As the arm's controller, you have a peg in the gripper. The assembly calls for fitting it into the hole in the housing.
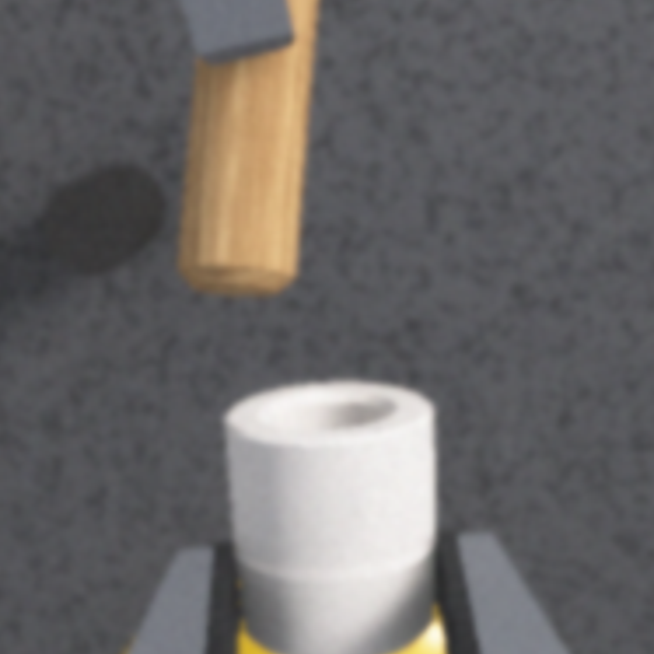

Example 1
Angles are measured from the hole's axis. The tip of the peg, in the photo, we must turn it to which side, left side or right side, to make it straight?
right
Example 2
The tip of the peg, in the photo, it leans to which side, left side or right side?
left
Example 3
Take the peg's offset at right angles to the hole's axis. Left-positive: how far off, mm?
8.6 mm
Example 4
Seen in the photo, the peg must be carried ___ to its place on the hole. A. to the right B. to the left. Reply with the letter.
A
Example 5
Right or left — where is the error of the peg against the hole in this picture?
Left
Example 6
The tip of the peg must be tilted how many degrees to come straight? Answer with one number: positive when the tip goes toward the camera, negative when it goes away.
-18.7°
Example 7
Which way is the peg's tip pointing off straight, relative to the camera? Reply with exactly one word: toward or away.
toward
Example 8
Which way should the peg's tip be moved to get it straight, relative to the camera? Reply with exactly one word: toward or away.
away
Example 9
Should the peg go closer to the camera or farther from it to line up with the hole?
Closer
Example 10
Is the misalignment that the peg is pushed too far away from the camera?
Yes
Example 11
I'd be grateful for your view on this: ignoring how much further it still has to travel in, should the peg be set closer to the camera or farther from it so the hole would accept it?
closer
